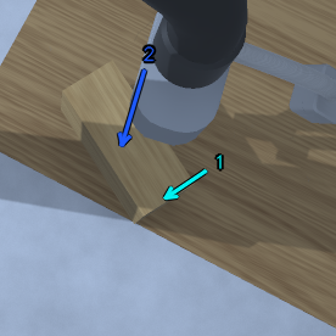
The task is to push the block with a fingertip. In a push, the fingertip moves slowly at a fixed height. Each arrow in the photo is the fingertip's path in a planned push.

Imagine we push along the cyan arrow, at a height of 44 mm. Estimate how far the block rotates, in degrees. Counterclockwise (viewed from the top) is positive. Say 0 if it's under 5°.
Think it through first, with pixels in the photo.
The push goes from (205, 171) to (165, 197).
In the photo, it goes mostly left.
The center of mass is at (123, 144).
The push's line passes below the center of mass.
Pushing left, below the center of mass, turns it clockwise.
Answer: -22
